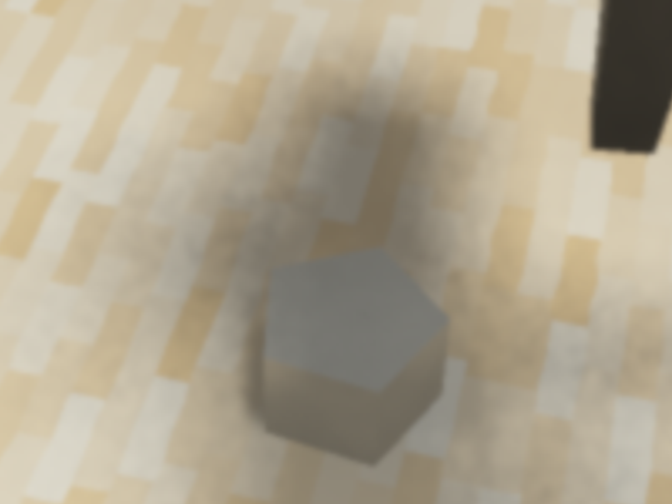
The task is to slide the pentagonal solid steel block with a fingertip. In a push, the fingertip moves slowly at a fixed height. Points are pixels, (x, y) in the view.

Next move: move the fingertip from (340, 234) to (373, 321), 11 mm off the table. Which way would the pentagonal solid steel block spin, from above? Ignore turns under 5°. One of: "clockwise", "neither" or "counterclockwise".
clockwise

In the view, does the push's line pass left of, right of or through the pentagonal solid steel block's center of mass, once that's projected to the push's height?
Right of it

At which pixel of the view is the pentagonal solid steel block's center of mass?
(347, 354)
